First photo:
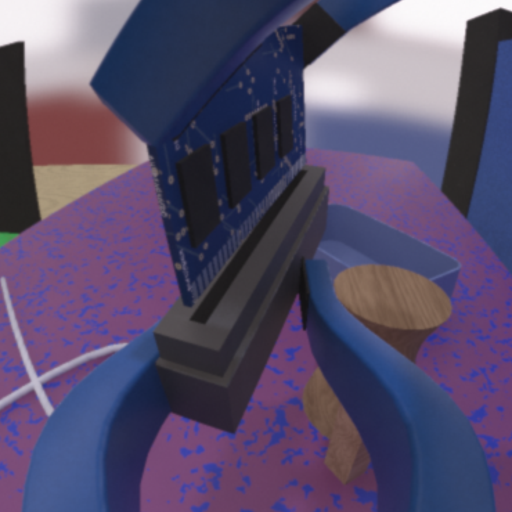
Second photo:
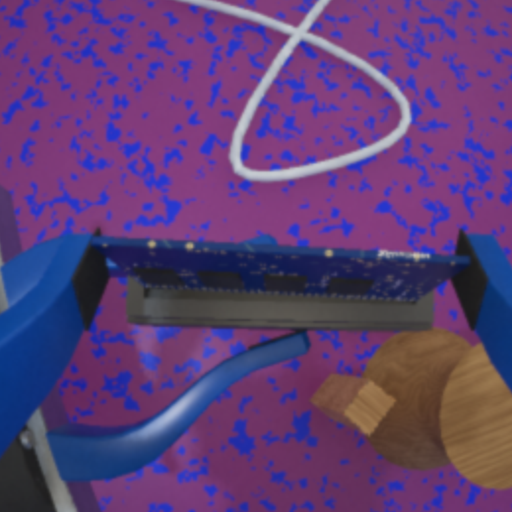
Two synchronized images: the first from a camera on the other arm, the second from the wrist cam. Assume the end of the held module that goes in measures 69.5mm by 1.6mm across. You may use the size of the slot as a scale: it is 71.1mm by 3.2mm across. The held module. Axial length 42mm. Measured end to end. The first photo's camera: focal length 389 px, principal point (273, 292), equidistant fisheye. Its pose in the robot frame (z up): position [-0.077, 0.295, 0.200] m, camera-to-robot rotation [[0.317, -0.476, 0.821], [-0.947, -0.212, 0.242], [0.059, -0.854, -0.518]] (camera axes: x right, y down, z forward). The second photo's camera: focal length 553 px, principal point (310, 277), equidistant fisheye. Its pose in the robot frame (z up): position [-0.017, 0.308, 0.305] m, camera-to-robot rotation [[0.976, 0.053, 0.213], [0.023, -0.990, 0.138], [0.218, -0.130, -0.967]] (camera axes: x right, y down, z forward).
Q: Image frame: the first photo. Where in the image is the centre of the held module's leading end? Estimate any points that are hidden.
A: (262, 213)
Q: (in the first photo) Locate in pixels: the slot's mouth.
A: (265, 222)
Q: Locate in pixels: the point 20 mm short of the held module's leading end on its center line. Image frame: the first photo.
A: (255, 131)
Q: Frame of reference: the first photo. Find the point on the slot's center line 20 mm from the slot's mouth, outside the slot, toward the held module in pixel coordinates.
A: (265, 142)
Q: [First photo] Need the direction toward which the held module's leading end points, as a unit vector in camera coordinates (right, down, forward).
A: [0.06, 0.77, 0.63]
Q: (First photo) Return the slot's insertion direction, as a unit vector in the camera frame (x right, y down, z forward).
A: [-0.01, 0.76, 0.65]
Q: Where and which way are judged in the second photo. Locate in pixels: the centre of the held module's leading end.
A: (279, 291)
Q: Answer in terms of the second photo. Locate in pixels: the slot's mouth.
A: (280, 295)
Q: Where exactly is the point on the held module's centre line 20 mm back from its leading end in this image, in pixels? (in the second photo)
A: (279, 275)
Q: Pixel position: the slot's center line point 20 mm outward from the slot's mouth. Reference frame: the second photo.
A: (280, 286)
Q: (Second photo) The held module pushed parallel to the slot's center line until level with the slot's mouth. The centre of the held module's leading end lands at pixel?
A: (279, 292)
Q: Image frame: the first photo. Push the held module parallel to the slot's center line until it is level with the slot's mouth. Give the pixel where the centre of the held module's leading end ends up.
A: (262, 222)
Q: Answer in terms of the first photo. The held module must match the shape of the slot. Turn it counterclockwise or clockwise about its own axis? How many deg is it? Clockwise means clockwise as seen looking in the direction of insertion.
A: Counterclockwise, 2 degrees
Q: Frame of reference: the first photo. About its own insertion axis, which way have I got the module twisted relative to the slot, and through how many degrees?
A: Clockwise, through 2 degrees.
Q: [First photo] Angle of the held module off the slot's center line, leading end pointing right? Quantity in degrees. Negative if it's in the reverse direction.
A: 3
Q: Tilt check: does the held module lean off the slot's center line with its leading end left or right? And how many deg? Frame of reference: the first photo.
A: Right, 3 degrees
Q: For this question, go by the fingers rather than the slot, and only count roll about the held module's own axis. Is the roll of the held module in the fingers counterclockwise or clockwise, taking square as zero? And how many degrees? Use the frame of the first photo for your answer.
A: Clockwise, 3 degrees
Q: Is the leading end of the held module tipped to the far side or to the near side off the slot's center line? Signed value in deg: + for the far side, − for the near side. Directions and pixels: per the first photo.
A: -1
